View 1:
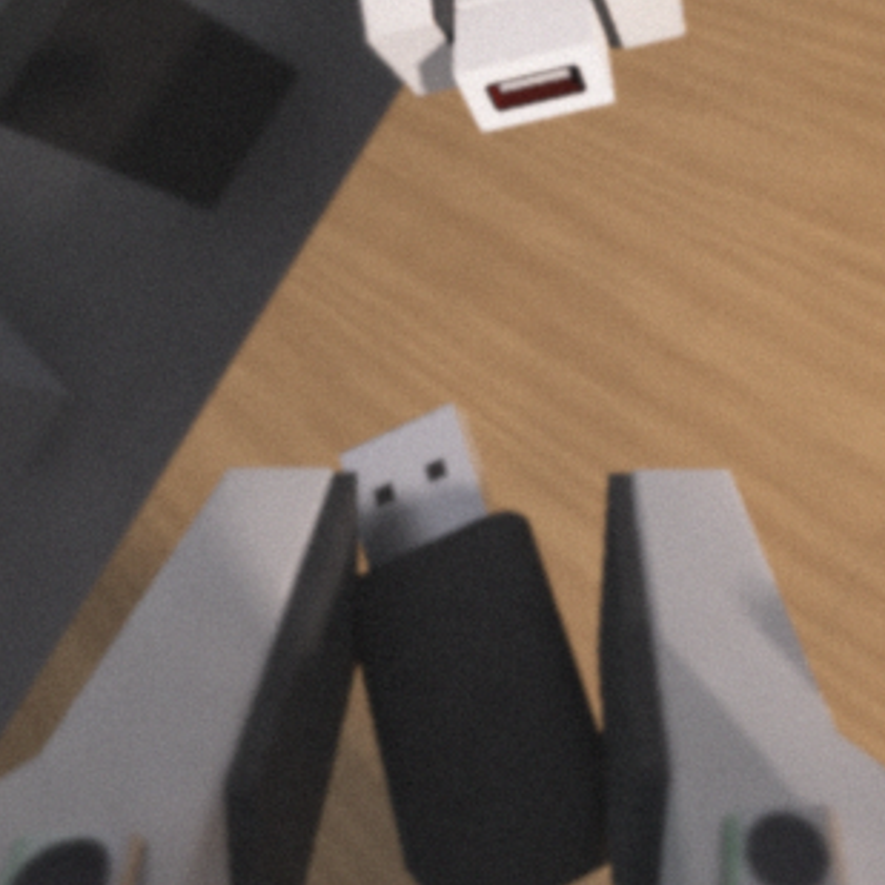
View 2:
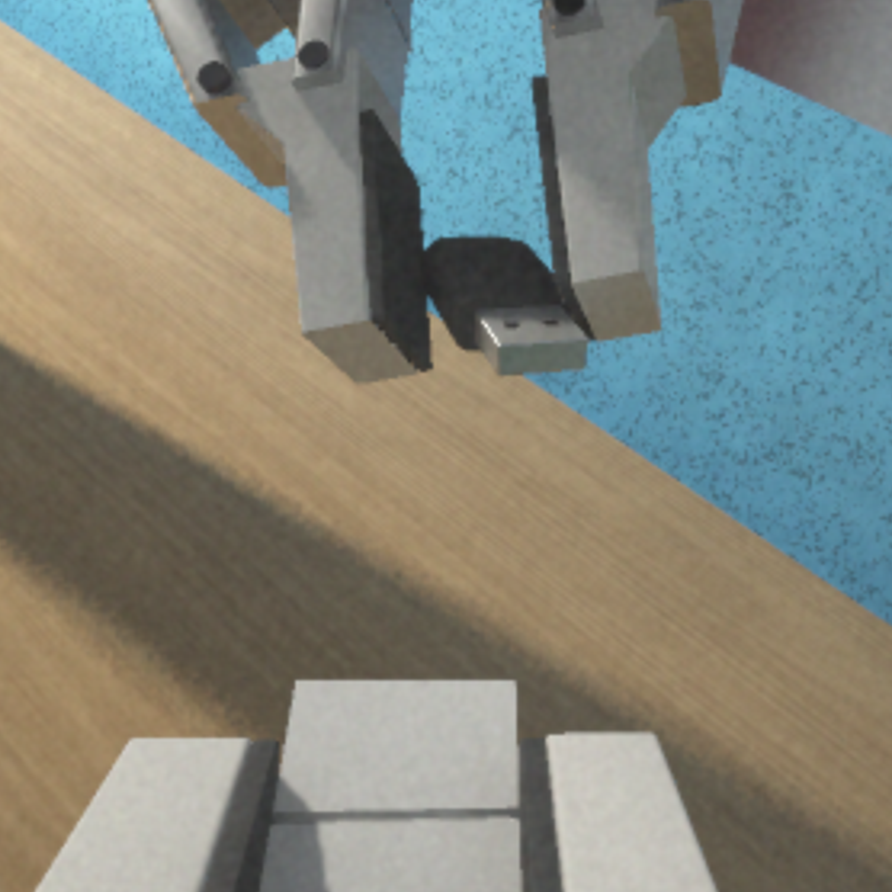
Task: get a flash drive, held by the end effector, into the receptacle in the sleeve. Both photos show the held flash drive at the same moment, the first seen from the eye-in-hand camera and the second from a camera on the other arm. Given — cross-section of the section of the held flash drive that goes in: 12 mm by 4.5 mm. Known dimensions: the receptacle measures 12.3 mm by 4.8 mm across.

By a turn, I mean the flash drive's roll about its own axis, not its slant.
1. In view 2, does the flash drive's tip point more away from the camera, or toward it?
toward

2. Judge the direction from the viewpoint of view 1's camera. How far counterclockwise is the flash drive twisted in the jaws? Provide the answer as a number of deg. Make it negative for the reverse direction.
16.9

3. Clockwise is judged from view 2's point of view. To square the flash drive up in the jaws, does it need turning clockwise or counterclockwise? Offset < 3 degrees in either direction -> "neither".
counterclockwise

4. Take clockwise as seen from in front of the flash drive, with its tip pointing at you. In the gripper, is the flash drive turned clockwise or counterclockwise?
clockwise

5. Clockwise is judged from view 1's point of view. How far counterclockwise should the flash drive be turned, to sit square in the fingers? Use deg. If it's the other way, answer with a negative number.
-16.9
